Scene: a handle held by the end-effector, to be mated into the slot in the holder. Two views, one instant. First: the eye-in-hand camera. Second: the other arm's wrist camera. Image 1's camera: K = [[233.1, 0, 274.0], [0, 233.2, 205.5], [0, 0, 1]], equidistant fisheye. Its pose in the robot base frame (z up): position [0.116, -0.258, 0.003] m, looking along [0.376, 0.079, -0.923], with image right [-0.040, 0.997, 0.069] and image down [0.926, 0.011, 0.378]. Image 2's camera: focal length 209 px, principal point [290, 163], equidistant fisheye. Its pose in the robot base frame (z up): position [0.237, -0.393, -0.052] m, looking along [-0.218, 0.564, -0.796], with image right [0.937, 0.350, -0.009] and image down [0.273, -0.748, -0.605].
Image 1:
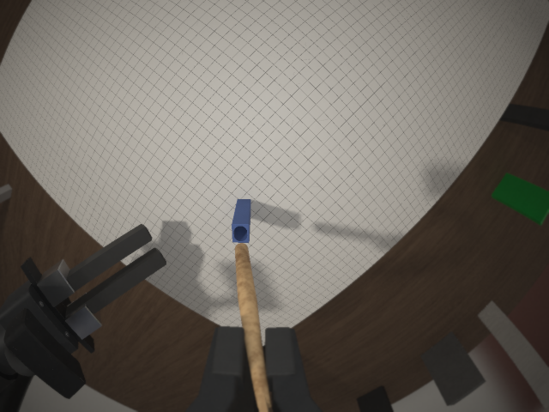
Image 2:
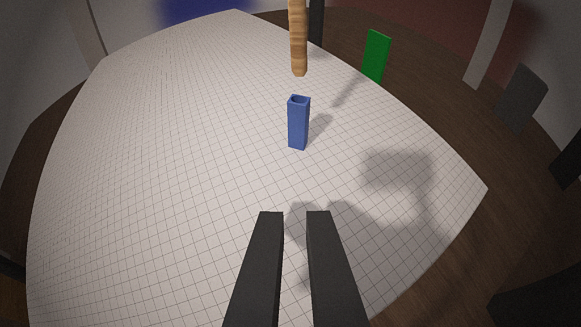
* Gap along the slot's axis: 1.96 cm
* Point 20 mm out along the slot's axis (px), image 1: [238, 248]
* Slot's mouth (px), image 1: [240, 233]
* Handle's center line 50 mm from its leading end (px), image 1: [247, 298]
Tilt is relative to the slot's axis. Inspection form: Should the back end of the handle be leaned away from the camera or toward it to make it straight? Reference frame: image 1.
The back end should be leaned 5° away from the camera.
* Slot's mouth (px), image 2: [299, 99]
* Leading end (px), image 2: [299, 75]
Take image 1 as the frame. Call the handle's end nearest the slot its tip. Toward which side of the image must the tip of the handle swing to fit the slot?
Right
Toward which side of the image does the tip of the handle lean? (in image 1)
Left
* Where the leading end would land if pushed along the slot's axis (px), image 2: [299, 97]
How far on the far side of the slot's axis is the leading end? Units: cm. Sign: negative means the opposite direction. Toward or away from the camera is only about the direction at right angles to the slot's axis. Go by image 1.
-0.07
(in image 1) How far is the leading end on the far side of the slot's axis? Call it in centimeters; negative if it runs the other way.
-0.07
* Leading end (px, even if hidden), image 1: [241, 247]
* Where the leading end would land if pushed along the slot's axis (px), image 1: [243, 233]
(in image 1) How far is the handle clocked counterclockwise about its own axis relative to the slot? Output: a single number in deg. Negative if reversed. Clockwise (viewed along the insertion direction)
7
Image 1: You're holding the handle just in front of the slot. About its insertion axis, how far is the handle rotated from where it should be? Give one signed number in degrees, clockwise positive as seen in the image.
-7°
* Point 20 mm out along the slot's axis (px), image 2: [299, 76]
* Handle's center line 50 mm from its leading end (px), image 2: [297, 4]
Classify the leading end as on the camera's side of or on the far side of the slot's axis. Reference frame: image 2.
Far side
